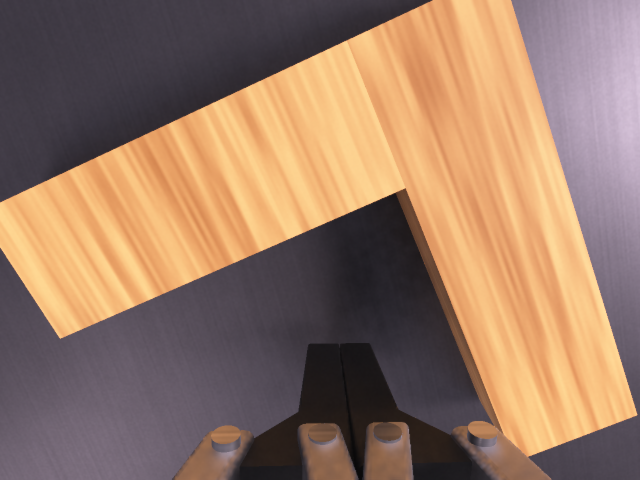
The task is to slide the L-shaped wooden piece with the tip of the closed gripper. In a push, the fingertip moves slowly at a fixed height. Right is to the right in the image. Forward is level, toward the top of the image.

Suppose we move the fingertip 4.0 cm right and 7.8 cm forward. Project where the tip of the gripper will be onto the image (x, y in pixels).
(549, 28)

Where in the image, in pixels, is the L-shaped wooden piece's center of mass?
(367, 214)

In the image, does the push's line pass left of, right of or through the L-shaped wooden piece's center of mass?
Right of it

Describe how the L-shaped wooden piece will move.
It slides, and turns counterclockwise by about 45° (seen from above).
